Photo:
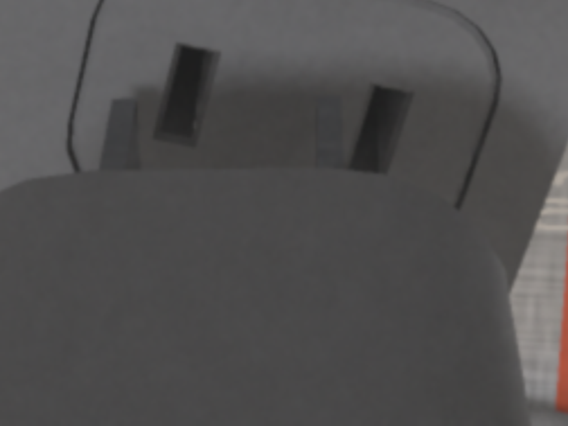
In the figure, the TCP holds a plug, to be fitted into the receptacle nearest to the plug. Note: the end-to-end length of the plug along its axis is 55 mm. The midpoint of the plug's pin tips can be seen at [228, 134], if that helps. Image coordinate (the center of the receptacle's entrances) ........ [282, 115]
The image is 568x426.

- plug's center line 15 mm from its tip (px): [215, 314]
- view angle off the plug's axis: 39°
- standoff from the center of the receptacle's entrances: 2.3 mm
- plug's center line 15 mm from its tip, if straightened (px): [209, 310]
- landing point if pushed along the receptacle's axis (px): [230, 112]

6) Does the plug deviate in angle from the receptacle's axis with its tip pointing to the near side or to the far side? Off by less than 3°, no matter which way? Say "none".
none

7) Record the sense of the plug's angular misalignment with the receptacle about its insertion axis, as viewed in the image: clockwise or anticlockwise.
anticlockwise

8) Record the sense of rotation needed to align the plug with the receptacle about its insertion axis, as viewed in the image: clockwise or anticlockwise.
clockwise

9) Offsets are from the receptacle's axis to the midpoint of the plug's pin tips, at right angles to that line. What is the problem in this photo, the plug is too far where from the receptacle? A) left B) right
A

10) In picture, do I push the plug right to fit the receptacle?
Yes
